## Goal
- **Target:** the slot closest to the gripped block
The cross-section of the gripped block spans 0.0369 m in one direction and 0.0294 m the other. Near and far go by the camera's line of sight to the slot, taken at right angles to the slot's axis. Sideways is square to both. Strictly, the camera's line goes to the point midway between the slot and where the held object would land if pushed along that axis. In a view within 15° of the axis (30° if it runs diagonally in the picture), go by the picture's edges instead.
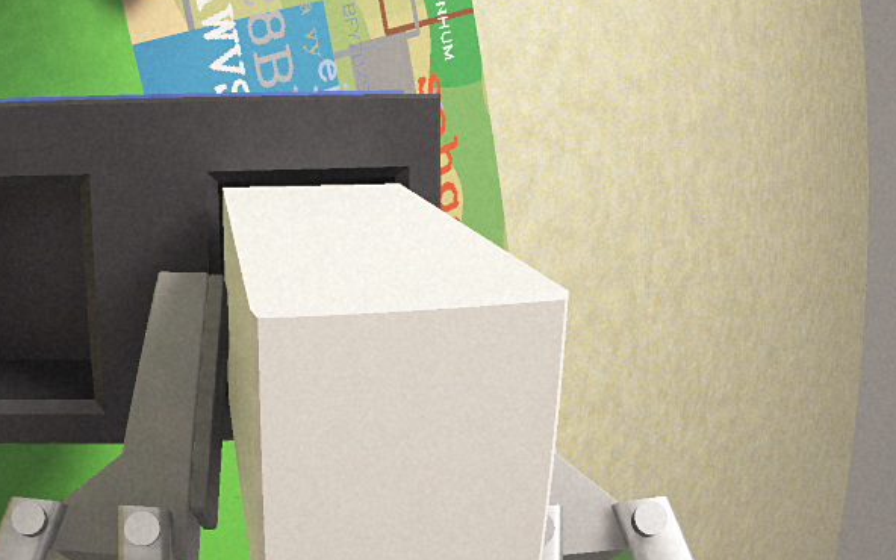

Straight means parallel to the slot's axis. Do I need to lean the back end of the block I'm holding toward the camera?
Yes.
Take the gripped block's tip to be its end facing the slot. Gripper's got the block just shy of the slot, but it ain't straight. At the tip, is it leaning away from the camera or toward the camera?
Toward
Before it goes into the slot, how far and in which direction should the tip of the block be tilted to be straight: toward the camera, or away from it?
3.2° away from the camera
